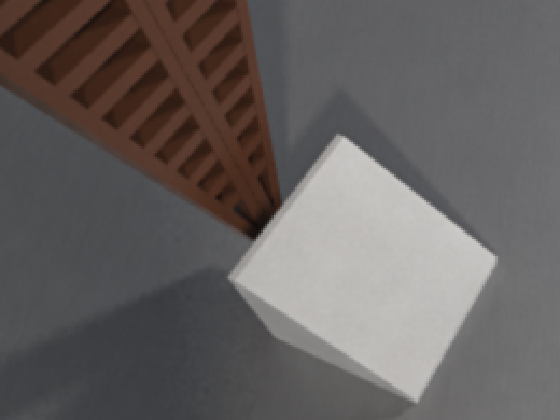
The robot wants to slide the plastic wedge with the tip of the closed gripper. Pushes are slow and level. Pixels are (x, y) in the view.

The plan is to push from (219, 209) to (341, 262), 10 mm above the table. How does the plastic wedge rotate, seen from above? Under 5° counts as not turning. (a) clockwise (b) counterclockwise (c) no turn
c
